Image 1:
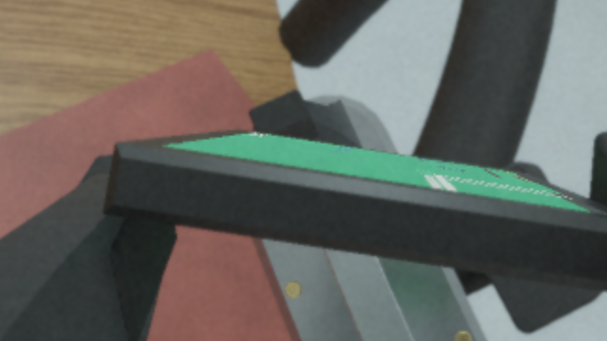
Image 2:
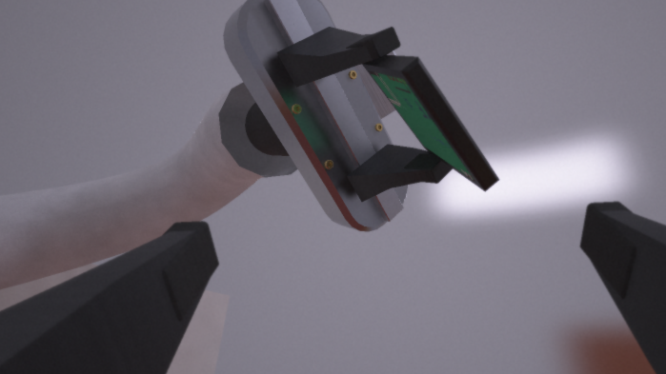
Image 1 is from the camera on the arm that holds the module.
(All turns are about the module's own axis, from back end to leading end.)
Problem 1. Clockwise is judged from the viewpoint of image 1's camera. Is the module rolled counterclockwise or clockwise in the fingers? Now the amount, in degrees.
11 degrees clockwise
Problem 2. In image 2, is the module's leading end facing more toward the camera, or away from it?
toward
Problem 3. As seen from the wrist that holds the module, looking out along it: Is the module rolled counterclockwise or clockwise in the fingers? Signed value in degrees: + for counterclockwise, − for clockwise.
-11
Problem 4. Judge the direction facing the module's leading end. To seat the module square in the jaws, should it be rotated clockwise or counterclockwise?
clockwise
